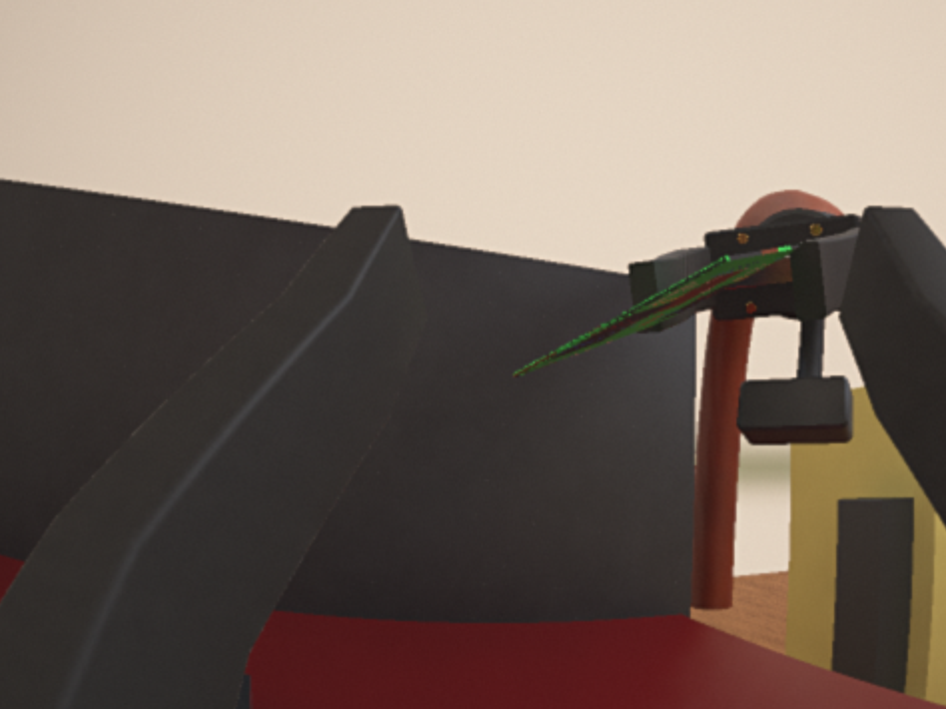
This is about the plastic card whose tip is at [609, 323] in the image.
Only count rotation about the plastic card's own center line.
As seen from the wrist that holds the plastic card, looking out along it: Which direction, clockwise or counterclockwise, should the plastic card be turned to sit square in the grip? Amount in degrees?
Counterclockwise, 21°
